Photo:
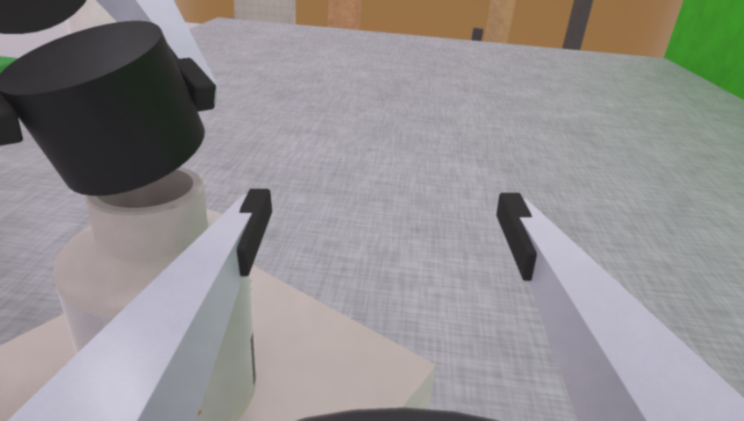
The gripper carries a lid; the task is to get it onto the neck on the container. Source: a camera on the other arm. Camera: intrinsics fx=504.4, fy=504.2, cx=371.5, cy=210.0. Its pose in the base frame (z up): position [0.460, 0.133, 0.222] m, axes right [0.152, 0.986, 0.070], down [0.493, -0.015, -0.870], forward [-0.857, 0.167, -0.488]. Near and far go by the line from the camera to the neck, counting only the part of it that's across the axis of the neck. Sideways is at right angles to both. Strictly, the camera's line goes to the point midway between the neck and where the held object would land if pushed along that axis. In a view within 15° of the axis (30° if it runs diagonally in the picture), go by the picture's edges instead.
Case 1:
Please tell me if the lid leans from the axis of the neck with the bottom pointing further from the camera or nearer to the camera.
further
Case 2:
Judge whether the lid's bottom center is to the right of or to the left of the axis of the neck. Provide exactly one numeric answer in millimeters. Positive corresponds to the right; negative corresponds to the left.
-0.8
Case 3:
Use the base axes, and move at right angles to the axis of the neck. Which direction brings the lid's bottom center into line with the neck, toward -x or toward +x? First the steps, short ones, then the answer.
Move to the right ≈ 0.8 mm, along [-0.28, 0.96, 0.00]
Move further from the camera ≈ 7.3 mm, along [-0.96, -0.28, 0.00]
x: 0.8 × -0.28 + 7.3 × -0.96 = -7.2 mm
Answer: -x
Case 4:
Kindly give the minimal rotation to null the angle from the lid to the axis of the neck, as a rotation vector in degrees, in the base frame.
[-15, -10, 0]
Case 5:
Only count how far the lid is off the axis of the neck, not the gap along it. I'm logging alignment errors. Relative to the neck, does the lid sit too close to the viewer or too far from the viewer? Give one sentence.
It sits too close to the viewer.
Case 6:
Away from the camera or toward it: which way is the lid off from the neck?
toward
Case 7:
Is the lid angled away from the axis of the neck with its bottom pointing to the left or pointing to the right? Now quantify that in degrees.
17° right
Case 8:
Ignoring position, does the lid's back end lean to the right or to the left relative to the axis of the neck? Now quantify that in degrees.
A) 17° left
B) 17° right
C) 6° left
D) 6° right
A
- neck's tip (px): [145, 185]
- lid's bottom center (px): [136, 151]
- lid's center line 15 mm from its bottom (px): [109, 103]
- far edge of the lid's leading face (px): [130, 122]
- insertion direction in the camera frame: [-0.07, 0.87, 0.49]
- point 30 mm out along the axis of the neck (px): [129, 87]
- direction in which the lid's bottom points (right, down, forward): [0.16, 0.74, 0.65]
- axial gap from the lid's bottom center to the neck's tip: 14.3 mm
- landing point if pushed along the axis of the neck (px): [144, 197]
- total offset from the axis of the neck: 7.3 mm
